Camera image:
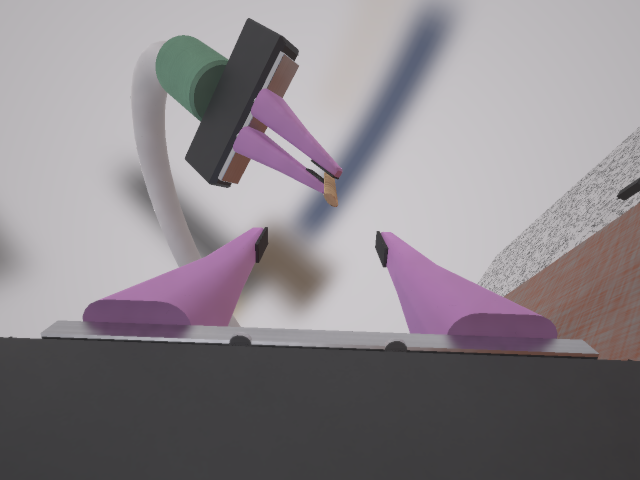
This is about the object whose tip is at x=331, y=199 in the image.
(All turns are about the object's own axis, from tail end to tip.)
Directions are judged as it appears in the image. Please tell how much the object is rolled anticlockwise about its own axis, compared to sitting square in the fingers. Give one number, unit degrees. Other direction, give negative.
-16
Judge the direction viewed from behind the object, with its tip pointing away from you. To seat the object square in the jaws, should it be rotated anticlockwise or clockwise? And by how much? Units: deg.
16° clockwise
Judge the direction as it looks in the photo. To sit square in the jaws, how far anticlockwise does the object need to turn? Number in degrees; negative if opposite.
16
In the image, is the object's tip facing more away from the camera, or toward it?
Toward
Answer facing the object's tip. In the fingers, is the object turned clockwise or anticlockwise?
Clockwise
